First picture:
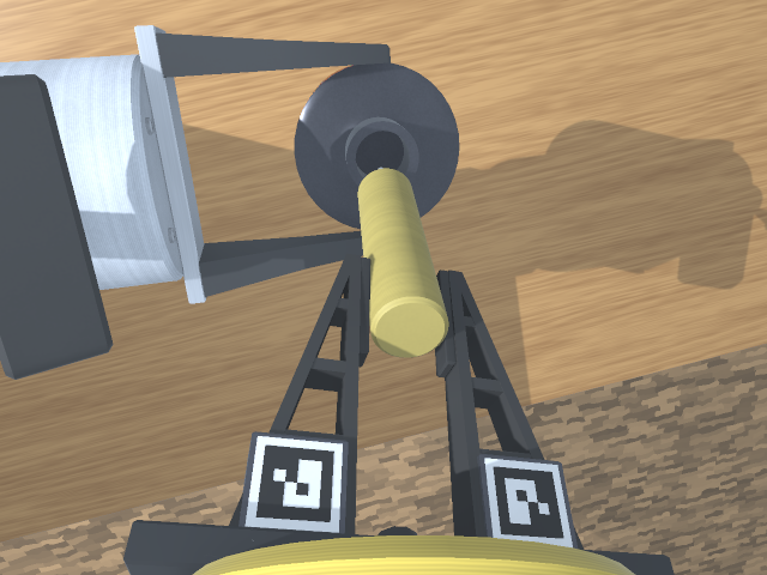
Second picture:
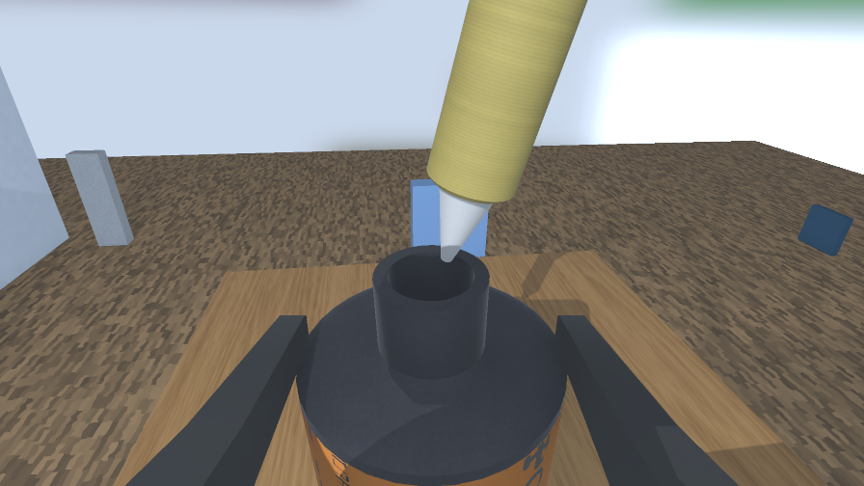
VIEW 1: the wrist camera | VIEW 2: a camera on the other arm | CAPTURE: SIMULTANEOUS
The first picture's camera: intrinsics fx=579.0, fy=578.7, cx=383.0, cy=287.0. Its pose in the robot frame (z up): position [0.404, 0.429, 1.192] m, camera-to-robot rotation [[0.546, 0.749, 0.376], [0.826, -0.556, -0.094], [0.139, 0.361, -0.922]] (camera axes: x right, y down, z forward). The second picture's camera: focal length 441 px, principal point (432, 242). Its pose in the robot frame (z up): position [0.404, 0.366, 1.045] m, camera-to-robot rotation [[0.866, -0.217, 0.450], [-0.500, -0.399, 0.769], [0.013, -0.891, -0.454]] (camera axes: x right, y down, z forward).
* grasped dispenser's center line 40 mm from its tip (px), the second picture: (511, 52)
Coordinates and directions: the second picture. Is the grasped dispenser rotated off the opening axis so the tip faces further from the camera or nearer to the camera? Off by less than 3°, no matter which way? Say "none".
none
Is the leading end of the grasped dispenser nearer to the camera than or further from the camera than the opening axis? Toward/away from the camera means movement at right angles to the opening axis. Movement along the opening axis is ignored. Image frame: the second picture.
nearer
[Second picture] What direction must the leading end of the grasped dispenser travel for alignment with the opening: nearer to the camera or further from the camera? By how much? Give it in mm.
further, 1.2 mm
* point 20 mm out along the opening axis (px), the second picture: (430, 185)
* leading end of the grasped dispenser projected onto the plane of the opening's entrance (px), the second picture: (446, 277)
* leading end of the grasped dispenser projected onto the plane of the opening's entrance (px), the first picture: (379, 168)
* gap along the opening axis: 4.6 mm
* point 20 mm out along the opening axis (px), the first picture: (388, 168)
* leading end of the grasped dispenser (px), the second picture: (446, 258)
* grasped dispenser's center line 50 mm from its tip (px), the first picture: (395, 247)
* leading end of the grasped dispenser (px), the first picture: (380, 170)
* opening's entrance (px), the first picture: (382, 158)
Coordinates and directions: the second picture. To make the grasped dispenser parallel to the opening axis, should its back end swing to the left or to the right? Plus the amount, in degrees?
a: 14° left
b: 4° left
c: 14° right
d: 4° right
a
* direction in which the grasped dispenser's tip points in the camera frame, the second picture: [-0.24, 0.83, 0.50]
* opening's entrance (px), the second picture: (431, 274)
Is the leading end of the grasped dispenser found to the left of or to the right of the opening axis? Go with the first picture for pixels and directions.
left
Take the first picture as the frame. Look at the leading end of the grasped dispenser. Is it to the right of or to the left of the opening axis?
left
